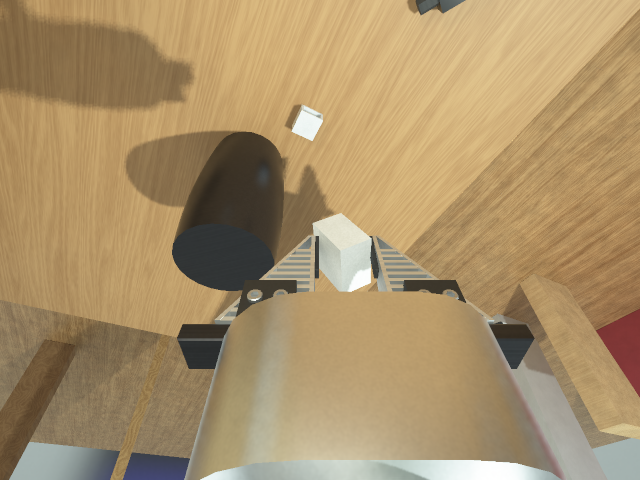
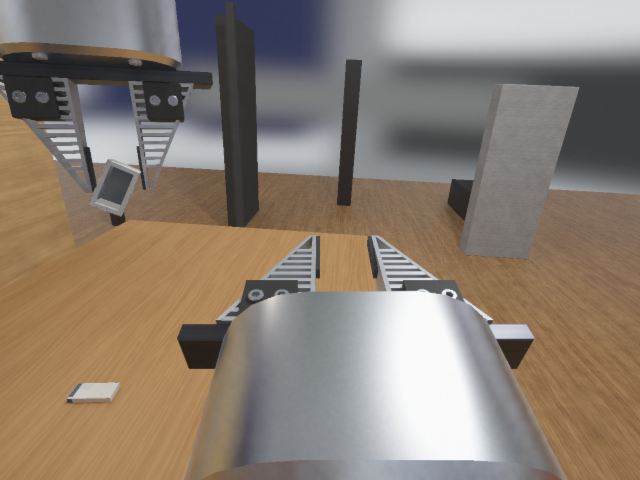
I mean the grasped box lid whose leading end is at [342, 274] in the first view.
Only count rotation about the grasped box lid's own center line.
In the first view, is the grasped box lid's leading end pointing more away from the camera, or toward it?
Away

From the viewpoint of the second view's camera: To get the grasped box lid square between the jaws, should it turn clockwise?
No
